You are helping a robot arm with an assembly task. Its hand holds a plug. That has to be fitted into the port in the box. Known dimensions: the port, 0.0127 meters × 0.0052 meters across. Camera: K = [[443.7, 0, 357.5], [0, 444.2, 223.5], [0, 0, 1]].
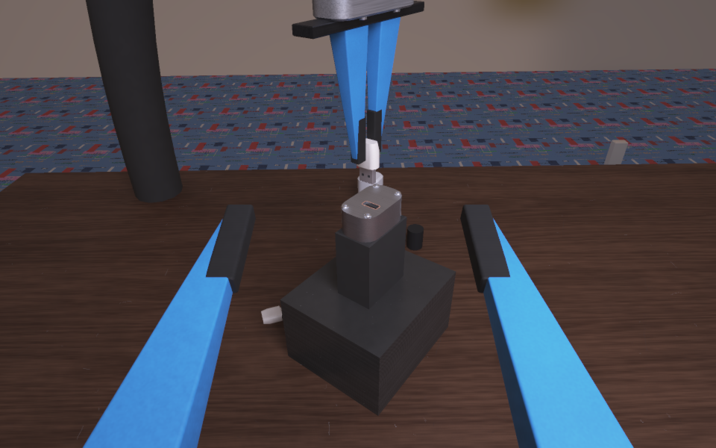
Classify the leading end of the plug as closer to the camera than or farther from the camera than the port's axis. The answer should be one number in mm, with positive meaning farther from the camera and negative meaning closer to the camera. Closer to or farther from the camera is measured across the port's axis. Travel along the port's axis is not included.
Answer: 1.6
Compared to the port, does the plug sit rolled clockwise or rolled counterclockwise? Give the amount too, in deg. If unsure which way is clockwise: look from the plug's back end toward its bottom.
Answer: Hard to tell from this view: somewhere between 17° clockwise and 12° counterclockwise. I'd look again from closer, or from another side.
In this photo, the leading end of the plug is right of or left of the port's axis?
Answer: Left
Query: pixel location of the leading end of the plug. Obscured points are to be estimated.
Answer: (367, 181)
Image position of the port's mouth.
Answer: (370, 205)
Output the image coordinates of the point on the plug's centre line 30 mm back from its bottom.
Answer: (367, 142)
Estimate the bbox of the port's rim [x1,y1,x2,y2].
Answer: [362, 201, 379, 209]
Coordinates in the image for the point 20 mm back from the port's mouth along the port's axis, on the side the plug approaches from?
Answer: (371, 181)
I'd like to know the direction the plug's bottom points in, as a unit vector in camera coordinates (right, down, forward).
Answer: [0.02, 0.86, 0.51]
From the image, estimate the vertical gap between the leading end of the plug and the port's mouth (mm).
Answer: 19.2 mm
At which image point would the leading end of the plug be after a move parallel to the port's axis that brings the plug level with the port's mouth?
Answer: (367, 204)
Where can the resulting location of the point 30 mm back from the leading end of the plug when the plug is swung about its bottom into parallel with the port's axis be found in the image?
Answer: (367, 143)
